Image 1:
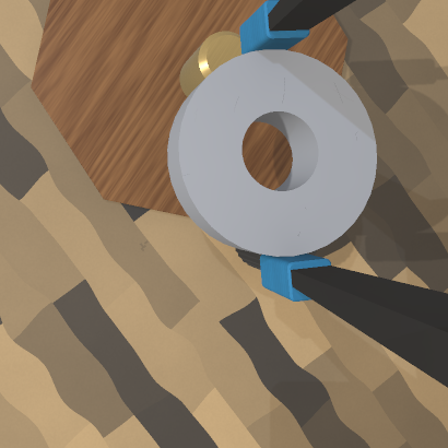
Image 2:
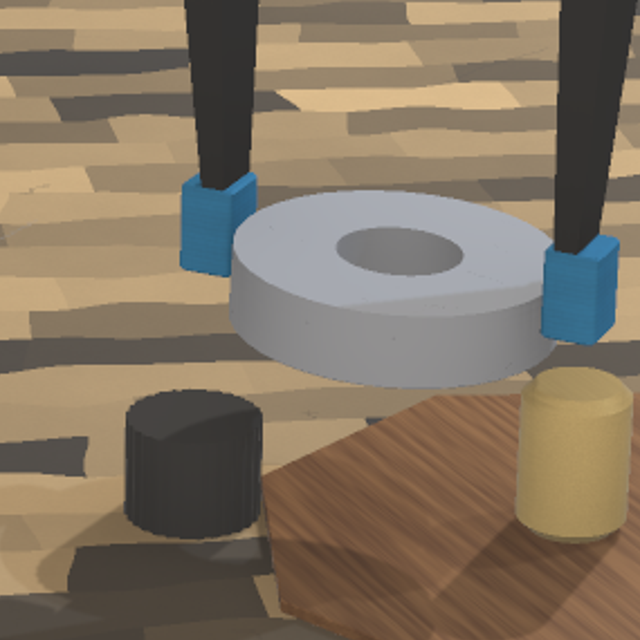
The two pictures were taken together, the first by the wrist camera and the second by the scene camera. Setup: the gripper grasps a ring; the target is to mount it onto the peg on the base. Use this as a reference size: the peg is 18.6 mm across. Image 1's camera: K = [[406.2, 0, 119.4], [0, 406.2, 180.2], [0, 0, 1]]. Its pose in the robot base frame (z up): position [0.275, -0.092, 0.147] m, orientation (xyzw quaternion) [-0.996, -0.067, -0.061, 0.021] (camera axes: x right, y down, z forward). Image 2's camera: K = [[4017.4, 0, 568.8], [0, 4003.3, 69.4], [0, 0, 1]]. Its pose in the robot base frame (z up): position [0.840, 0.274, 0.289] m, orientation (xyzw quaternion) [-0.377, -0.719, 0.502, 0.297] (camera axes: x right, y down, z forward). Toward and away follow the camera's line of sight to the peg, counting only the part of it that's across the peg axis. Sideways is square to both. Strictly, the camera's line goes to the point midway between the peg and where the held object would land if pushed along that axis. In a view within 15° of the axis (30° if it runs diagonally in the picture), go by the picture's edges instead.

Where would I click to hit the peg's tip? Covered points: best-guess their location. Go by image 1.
(229, 58)
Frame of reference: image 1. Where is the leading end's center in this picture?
(258, 157)
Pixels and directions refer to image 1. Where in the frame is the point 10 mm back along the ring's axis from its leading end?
(275, 152)
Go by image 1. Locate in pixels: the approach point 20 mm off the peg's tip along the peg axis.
(259, 32)
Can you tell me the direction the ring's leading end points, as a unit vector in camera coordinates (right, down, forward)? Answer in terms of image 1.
[-0.11, 0.07, 0.99]
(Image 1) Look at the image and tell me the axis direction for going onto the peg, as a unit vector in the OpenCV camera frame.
[-0.12, 0.03, 0.99]
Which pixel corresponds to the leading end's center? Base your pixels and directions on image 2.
(393, 322)
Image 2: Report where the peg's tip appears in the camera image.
(578, 383)
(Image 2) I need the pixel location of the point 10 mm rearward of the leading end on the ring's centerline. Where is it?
(398, 266)
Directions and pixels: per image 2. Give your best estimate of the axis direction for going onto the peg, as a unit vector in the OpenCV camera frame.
[-0.05, 0.95, 0.32]
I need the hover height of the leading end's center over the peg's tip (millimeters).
6.3 mm
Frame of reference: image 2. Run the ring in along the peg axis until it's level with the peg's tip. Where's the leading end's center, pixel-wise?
(392, 357)
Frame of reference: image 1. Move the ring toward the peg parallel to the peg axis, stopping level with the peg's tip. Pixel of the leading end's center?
(249, 159)
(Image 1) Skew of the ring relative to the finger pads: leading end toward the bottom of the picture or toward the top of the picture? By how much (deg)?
Down, 2°
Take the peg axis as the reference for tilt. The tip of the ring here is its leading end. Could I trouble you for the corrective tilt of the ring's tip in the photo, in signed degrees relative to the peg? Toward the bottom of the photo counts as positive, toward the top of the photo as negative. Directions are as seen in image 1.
-2°
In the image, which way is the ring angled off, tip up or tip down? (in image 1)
Tip down
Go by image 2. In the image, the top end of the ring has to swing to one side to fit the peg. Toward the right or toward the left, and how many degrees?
Toward the left, 2°
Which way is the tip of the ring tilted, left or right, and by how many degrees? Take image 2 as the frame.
Left, 2 degrees
